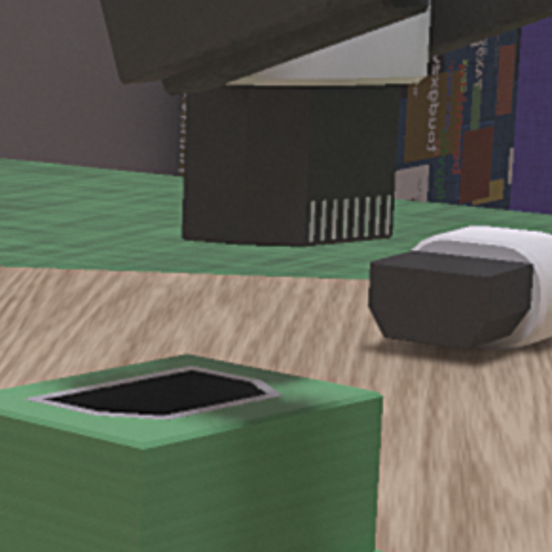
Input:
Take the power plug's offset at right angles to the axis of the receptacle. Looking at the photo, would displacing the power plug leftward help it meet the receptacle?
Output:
Yes
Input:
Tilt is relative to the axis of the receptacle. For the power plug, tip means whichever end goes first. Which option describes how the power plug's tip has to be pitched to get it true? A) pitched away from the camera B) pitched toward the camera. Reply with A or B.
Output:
A
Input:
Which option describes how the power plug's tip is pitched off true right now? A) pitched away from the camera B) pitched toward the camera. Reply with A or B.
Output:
B
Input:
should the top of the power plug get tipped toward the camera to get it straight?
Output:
yes
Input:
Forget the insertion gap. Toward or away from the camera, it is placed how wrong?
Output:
Too far away from the camera
